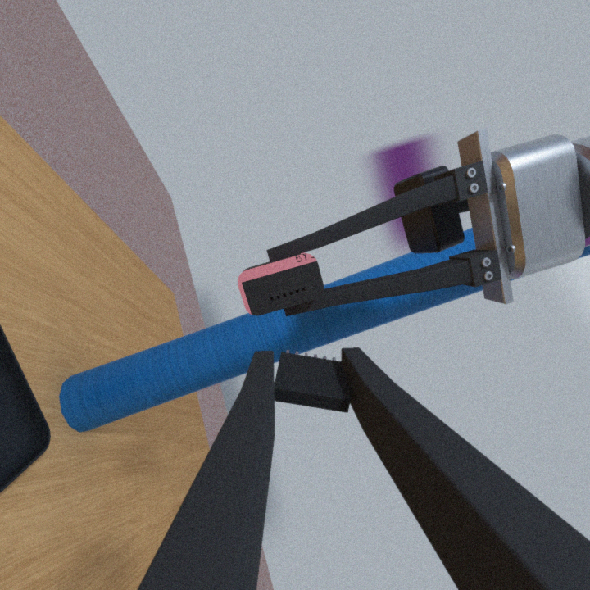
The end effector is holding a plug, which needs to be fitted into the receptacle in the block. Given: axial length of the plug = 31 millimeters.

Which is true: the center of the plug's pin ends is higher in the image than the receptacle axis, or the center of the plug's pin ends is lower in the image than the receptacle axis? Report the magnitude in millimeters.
14.5 mm lower
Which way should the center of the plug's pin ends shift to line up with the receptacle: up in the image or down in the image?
Up
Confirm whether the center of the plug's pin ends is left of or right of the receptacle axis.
Right
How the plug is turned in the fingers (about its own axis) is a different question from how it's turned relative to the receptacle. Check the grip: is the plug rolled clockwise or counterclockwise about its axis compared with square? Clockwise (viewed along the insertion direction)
Clockwise
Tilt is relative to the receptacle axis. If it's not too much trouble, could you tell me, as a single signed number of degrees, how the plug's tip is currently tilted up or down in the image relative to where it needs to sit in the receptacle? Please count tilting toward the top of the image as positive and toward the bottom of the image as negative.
+3.7°
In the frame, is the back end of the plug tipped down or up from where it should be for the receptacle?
down
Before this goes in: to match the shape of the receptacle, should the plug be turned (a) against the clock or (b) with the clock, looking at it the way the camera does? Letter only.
a
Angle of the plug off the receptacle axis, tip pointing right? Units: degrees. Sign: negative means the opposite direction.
6.7
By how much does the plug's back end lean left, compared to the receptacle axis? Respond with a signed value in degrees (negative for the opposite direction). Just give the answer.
6.7
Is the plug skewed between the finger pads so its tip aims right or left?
Right
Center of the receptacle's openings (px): (287, 294)
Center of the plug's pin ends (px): (310, 354)
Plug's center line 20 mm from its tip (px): (310, 381)
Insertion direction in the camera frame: [-0.07, -0.17, 0.98]
